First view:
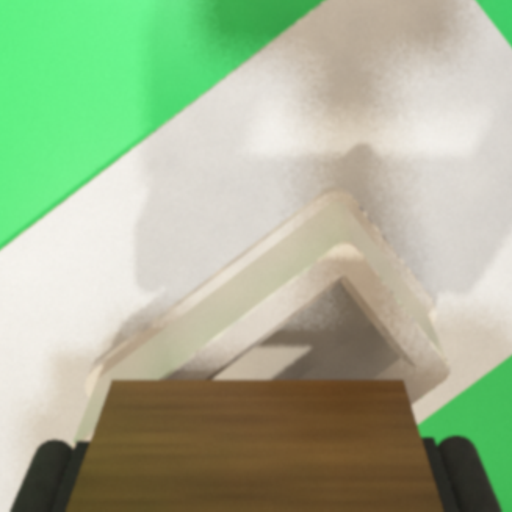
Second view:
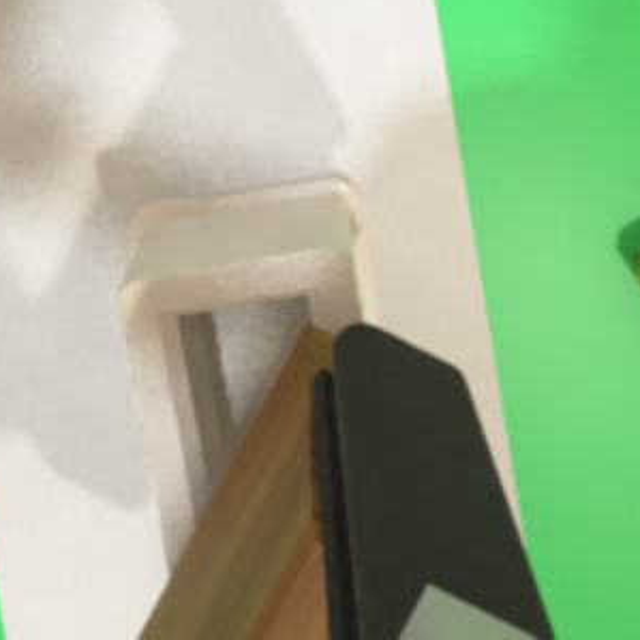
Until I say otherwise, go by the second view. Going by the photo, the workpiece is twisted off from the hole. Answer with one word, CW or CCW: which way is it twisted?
CW
